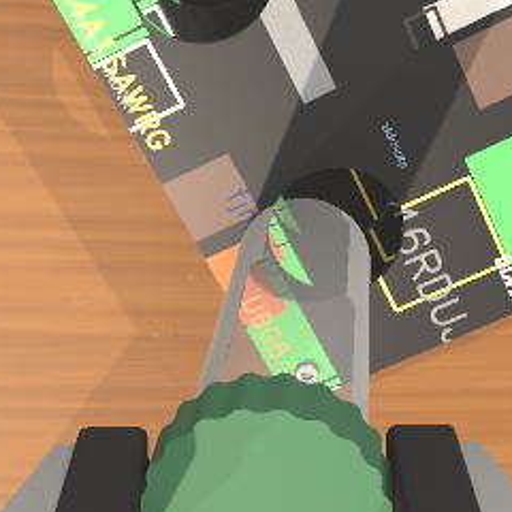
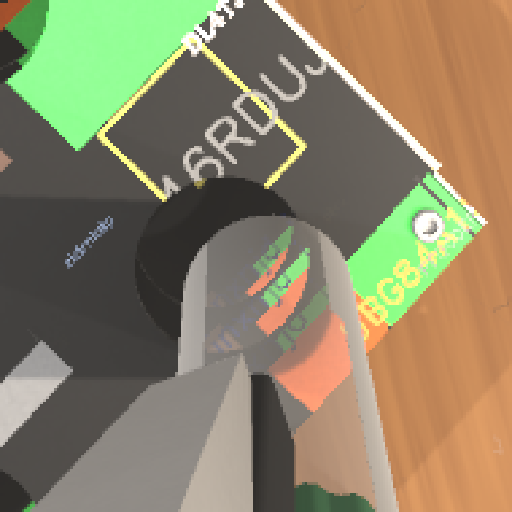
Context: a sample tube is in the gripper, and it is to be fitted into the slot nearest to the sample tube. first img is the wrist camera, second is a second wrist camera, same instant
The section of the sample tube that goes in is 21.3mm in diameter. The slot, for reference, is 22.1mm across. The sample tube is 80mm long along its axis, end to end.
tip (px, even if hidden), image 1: (304, 259)
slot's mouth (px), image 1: (336, 232)
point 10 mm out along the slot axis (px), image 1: (339, 259)
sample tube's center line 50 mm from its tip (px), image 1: (283, 395)
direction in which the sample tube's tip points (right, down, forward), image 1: [0.07, -0.42, 0.90]
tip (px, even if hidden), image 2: (268, 295)
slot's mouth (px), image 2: (222, 265)
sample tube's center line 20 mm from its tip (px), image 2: (272, 365)
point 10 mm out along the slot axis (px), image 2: (228, 287)
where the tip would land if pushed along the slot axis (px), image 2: (267, 292)
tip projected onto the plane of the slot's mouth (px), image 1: (303, 255)

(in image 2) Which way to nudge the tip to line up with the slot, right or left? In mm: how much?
left, 4 mm

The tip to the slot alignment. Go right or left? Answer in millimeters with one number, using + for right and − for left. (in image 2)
-4

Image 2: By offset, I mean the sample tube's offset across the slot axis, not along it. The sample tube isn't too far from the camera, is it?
Yes, it is.

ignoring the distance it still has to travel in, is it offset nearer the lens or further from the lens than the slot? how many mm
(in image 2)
further from the lens, 5 mm

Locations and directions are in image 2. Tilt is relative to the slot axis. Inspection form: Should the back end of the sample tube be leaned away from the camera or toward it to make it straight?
The back end should be leaned 5° toward the camera.

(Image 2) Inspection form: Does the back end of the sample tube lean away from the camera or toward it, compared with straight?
The back end leans 5° away from the camera.

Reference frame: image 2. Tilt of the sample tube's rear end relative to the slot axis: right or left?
left

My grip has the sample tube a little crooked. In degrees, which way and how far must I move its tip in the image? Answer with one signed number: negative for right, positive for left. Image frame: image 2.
5°
